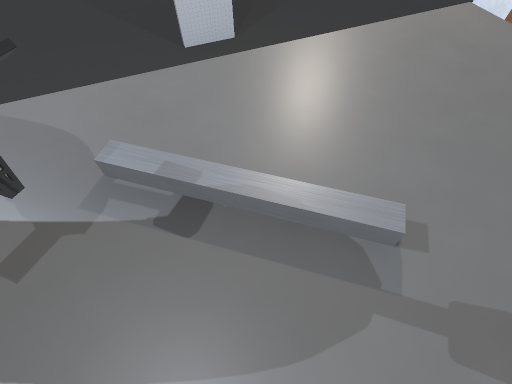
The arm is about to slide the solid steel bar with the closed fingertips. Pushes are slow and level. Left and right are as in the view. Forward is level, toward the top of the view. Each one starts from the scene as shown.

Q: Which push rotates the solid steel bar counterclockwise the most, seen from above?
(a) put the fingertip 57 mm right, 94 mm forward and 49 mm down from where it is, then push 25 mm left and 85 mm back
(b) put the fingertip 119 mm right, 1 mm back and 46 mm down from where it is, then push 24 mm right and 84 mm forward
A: (a)
